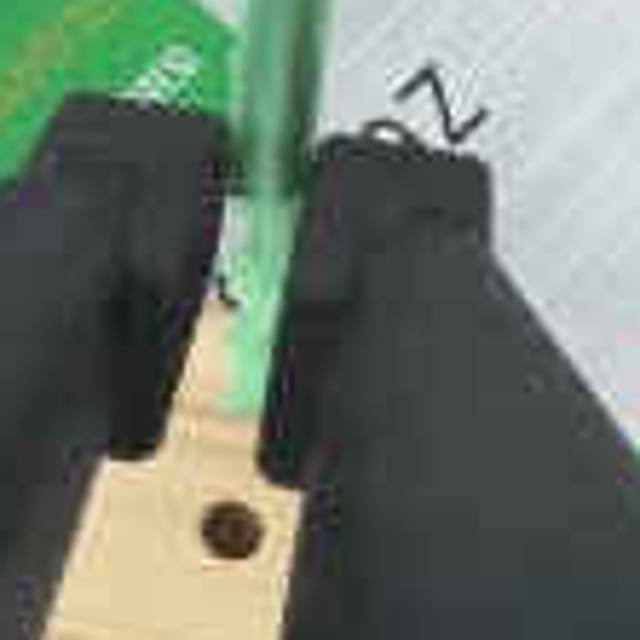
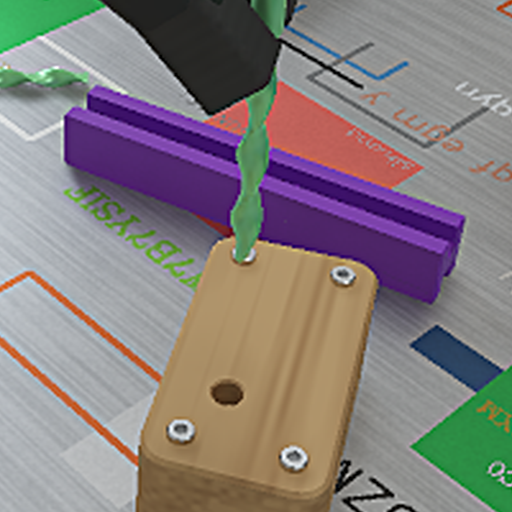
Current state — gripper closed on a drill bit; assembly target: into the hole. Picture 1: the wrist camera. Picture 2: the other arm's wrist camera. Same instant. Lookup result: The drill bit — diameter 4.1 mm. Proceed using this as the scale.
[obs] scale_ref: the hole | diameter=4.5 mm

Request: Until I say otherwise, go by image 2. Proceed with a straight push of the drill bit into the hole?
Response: Yes. It's lined up and straight, so guide it straight in.
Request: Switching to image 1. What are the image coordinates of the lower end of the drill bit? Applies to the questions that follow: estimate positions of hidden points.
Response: [246, 403]
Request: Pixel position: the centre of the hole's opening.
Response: [233, 528]
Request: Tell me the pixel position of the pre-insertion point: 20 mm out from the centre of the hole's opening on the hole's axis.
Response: [242, 438]
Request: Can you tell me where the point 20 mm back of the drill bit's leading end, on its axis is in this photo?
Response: [258, 280]
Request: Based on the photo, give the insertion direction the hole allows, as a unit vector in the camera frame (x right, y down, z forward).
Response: [-0.03, 0.38, 0.93]
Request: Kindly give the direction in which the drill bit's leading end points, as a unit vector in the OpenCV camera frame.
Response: [-0.03, 0.38, 0.93]
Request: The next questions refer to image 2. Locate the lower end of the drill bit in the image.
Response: [242, 252]
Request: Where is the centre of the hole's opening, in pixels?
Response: [227, 392]
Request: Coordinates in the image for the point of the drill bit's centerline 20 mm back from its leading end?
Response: [255, 129]
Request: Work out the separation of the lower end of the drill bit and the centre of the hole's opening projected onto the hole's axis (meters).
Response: 0.027
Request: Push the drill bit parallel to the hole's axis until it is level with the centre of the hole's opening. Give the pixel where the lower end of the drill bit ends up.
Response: [227, 392]
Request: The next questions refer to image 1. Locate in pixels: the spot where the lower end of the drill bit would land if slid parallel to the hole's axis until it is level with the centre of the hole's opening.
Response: [234, 529]
